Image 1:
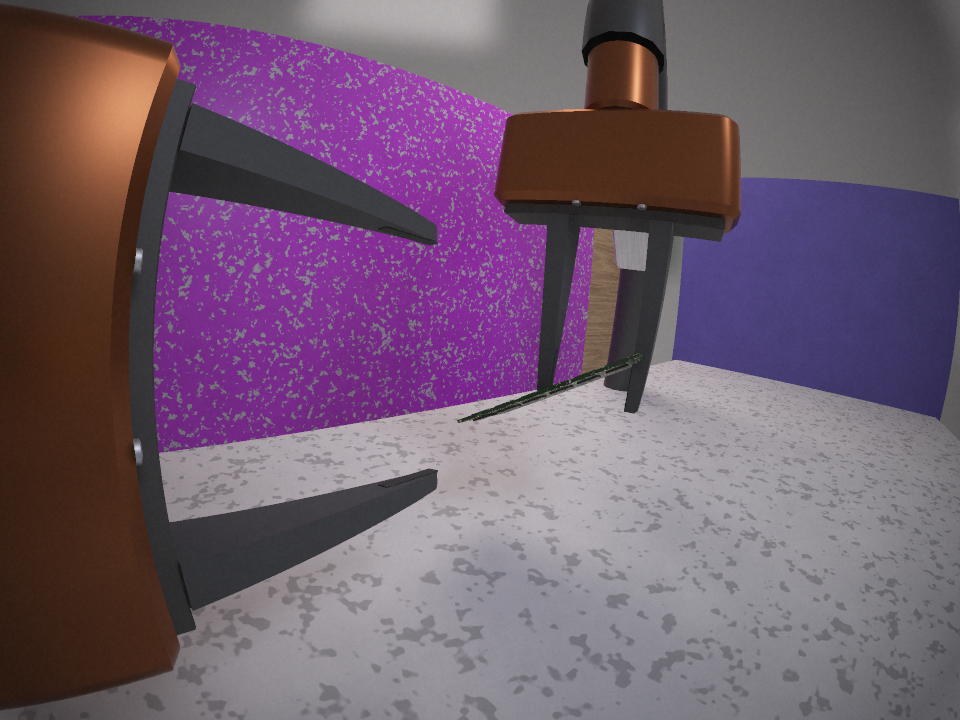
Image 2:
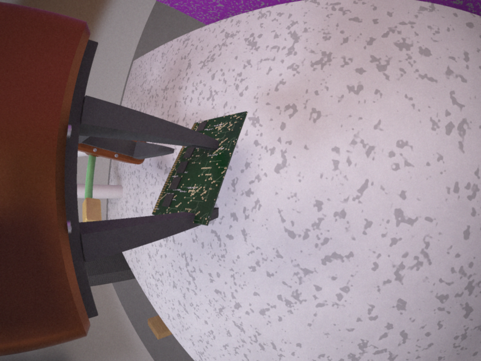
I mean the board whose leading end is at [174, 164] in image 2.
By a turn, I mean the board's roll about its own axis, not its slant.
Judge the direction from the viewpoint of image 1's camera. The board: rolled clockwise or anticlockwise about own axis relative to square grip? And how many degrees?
30° anticlockwise
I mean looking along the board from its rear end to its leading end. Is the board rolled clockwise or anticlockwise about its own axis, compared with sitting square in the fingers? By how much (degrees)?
30° clockwise
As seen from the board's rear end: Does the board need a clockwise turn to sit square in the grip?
No
